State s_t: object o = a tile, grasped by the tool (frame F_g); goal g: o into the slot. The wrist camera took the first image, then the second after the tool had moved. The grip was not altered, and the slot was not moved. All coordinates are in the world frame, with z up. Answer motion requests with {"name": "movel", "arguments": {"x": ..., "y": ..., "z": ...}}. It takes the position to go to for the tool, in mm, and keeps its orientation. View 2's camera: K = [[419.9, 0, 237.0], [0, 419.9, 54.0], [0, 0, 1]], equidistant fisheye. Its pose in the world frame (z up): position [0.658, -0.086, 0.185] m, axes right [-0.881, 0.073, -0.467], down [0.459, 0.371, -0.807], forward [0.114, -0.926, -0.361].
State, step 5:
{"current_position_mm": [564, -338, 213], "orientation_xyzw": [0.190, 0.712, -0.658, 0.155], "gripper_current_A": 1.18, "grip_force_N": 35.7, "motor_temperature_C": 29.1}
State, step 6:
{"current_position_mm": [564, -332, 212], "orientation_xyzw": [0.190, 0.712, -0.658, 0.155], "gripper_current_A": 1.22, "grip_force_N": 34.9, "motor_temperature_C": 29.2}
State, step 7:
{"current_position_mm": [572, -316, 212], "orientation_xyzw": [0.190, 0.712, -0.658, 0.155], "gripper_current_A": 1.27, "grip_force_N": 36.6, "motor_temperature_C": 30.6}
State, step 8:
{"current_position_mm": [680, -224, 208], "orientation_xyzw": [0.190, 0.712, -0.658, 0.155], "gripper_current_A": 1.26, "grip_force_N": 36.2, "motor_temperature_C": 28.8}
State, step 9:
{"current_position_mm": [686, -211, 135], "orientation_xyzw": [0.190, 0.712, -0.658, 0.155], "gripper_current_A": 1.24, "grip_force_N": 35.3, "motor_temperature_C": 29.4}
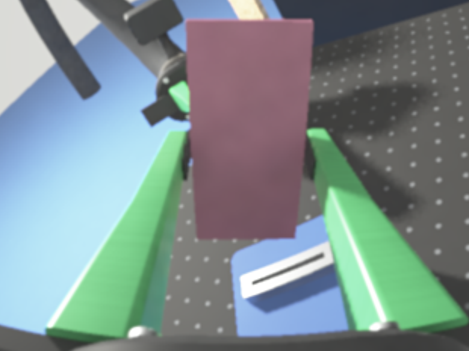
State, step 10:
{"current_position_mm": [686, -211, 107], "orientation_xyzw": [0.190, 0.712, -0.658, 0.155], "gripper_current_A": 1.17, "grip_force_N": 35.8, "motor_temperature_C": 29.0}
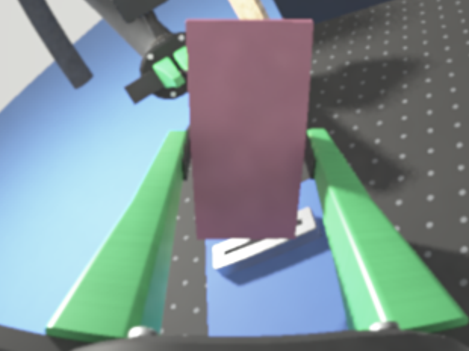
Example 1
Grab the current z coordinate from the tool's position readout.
107

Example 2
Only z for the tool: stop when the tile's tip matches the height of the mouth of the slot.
{"name": "movel", "arguments": {"x": 686, "y": -211, "z": 90}}
